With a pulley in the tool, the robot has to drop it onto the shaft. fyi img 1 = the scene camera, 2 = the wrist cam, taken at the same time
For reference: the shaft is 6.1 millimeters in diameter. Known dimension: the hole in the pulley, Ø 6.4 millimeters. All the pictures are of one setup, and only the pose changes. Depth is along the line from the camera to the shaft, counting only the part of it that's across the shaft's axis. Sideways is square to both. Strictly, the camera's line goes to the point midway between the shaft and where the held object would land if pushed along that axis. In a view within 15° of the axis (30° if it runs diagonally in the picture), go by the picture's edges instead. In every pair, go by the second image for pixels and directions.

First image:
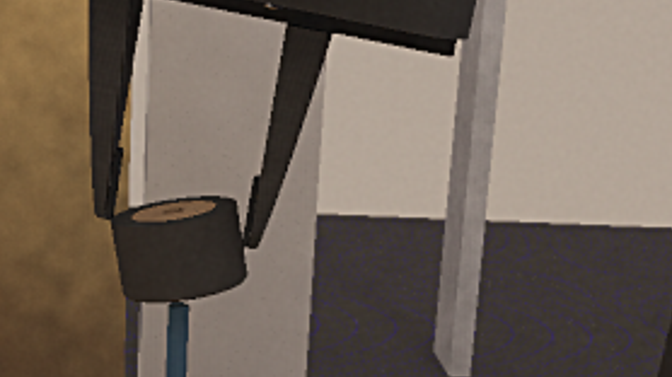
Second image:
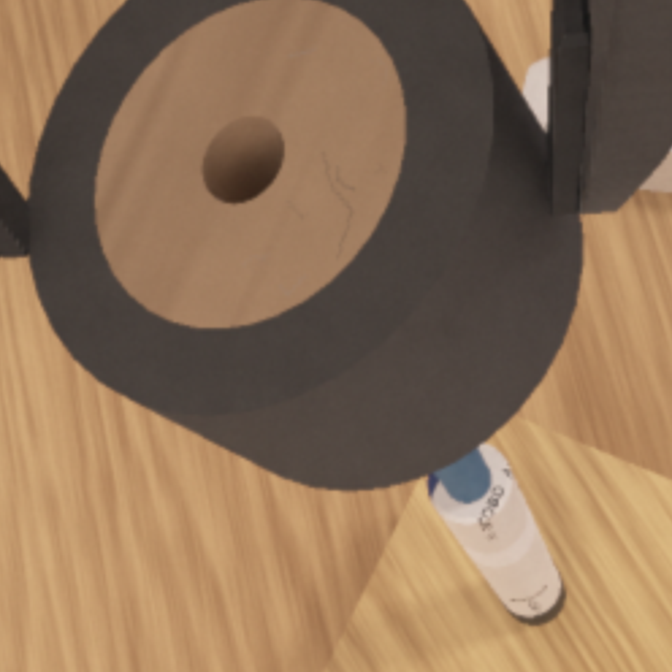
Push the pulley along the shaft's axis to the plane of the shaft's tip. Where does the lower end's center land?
(390, 309)
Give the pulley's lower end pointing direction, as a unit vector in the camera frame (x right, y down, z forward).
[0.37, 0.19, 0.91]
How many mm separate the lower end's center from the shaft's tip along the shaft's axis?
5.6 mm

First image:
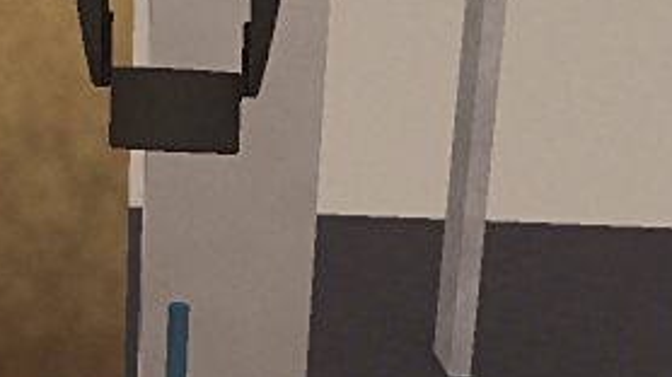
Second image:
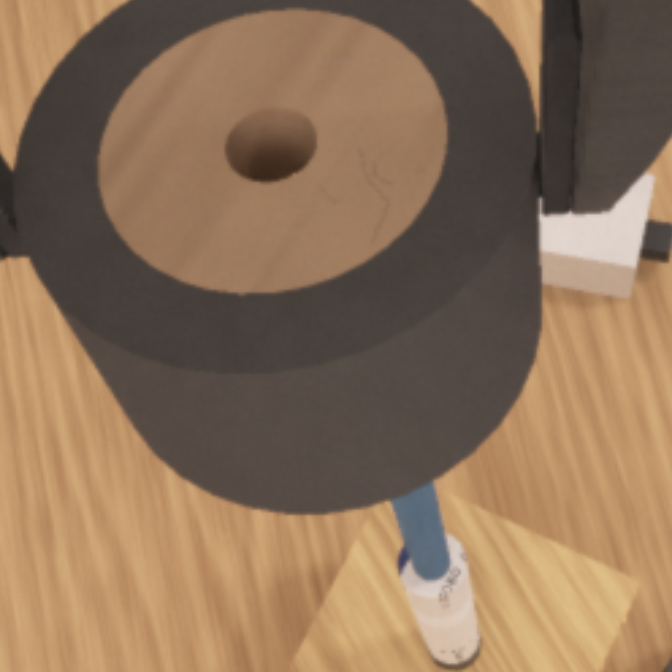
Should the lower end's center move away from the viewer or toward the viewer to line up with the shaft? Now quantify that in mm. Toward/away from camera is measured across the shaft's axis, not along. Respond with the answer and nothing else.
away, 1.9 mm
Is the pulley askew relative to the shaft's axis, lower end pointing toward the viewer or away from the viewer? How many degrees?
toward, 9 deg
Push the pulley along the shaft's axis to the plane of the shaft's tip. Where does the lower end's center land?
(380, 479)
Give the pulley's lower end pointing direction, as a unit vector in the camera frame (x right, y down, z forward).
[0.09, 0.39, 0.92]
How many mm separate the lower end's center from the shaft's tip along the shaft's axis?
44.6 mm

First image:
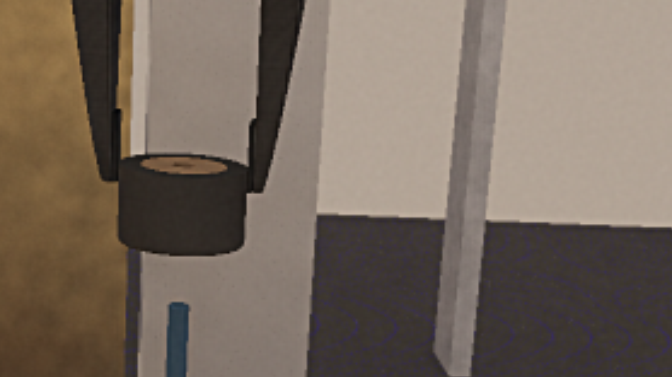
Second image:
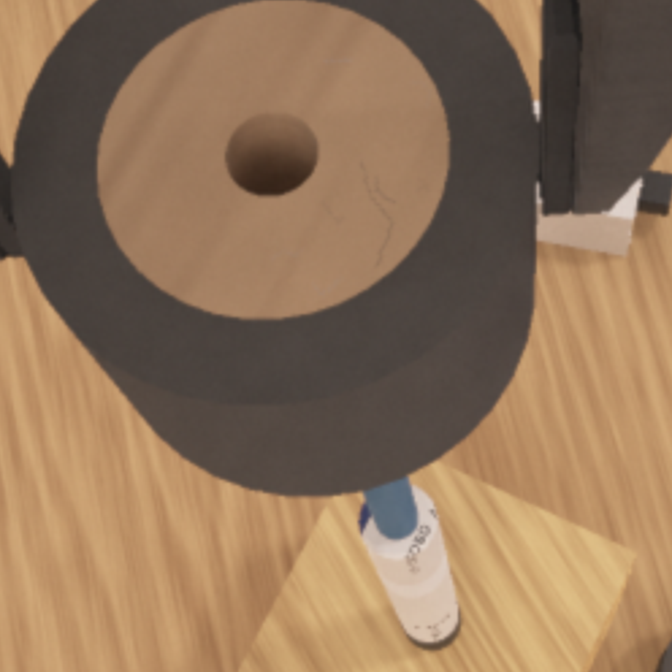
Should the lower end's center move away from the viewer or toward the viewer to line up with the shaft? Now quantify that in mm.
0.0 mm
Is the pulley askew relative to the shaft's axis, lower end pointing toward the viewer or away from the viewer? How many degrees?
0 deg
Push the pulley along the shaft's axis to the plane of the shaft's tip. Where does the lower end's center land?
(347, 374)
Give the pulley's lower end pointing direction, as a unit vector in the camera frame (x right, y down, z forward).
[0.06, 0.23, 0.97]
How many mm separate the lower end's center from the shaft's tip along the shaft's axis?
18.3 mm

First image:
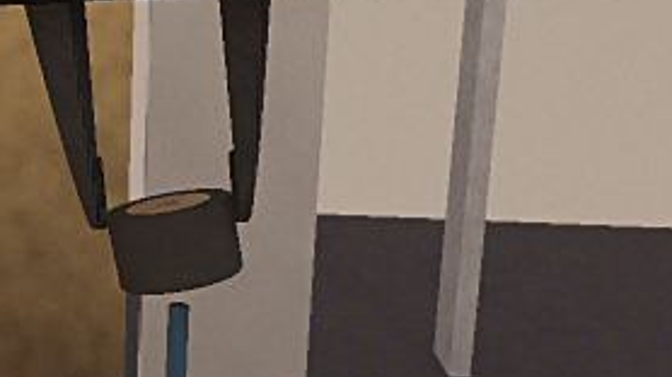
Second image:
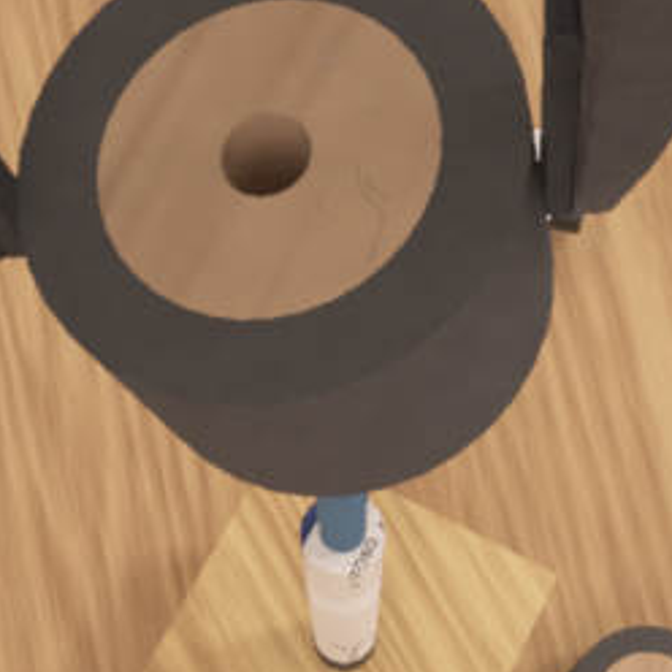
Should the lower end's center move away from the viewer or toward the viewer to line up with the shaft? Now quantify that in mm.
toward, 3.9 mm
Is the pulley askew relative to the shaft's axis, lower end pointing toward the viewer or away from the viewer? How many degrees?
0 deg
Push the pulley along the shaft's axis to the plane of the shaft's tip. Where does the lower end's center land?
(340, 327)
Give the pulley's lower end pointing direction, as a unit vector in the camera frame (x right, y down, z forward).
[0.16, 0.23, 0.96]
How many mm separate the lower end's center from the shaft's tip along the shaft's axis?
6.8 mm

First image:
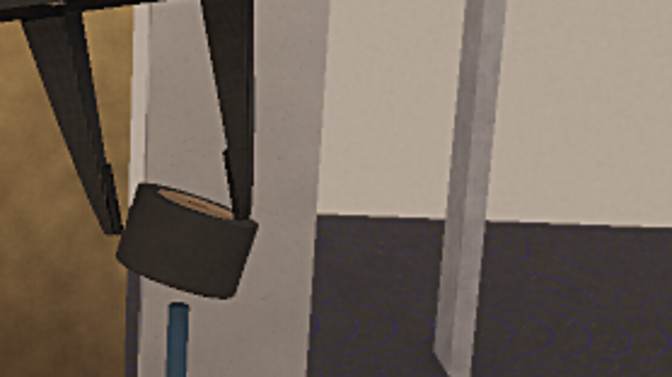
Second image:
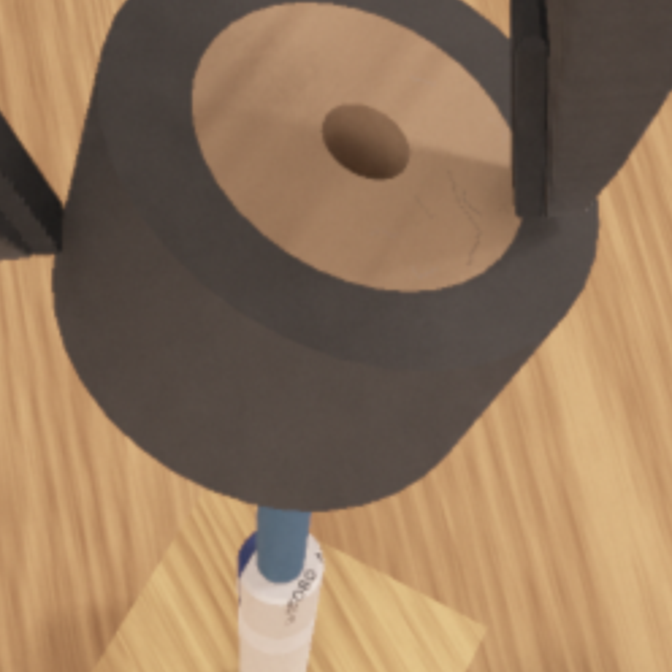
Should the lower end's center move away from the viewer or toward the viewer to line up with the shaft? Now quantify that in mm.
toward, 1.2 mm
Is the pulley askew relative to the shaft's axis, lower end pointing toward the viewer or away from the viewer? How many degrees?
toward, 7 deg
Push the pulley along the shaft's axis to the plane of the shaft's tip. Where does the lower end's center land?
(274, 359)
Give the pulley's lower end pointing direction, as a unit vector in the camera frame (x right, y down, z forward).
[-0.38, 0.39, 0.84]
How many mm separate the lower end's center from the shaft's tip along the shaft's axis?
7.6 mm

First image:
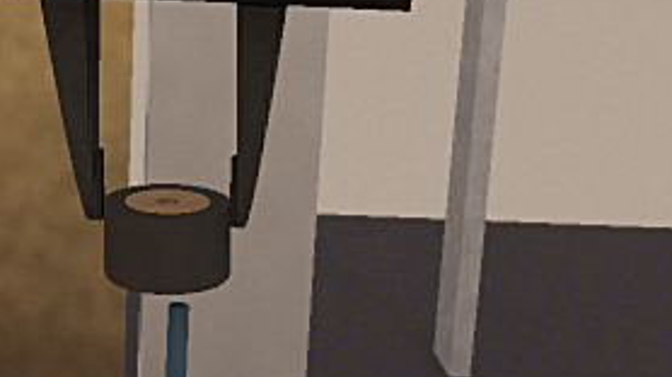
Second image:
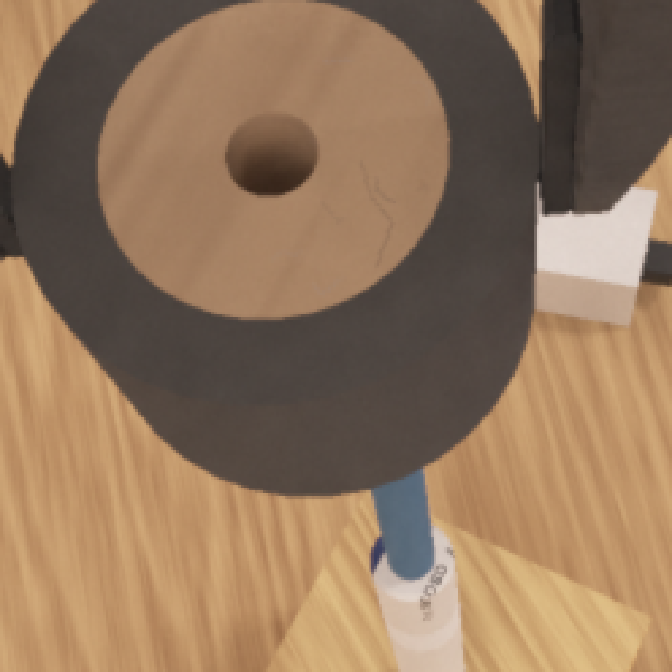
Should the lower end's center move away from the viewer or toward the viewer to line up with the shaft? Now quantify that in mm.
toward, 4.1 mm
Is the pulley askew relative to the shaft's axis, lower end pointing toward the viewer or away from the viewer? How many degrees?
away, 4 deg
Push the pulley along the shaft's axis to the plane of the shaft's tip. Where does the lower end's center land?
(330, 336)
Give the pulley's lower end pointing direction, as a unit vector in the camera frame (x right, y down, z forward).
[0.06, 0.23, 0.97]
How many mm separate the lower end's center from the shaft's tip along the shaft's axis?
7.5 mm
